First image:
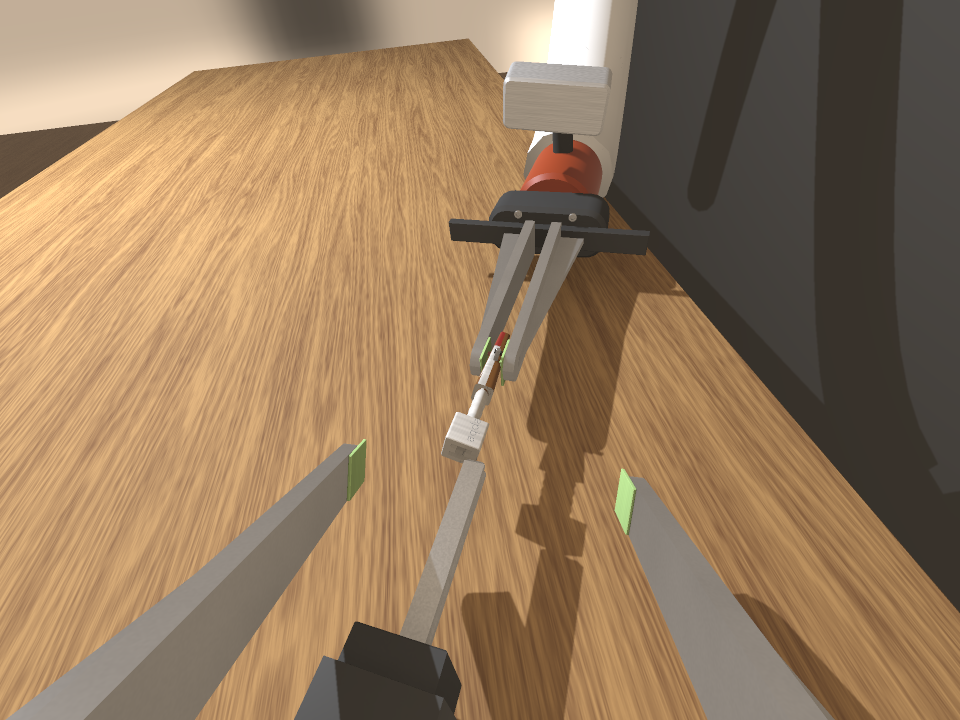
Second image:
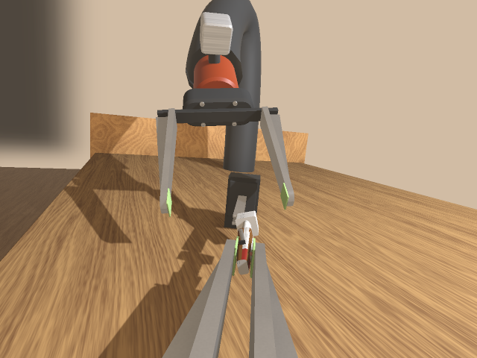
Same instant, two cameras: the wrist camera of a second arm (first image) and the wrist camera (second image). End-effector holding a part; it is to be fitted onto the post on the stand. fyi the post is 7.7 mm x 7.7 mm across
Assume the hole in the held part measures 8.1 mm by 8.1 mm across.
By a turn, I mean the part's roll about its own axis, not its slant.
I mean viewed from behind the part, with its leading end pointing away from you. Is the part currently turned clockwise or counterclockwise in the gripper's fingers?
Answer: Counterclockwise
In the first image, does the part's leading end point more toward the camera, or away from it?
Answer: Toward
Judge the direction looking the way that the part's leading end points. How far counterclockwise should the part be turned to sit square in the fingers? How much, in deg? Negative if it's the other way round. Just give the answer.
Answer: -17
